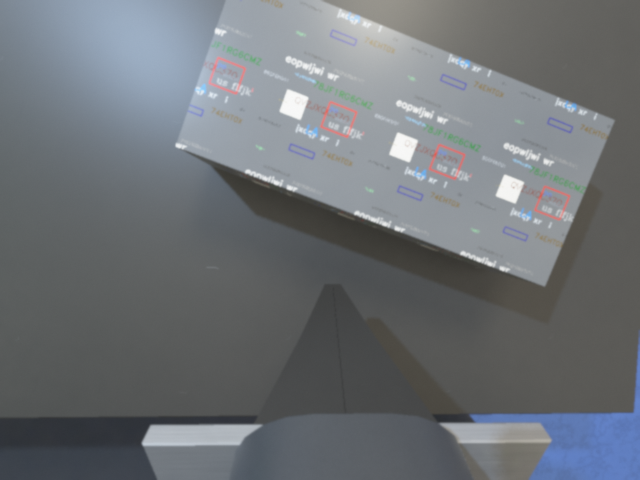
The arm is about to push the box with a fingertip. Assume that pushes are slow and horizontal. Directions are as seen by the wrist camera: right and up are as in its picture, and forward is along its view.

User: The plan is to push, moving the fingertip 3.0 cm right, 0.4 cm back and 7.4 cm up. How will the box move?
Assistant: It slides along with almost no turn.
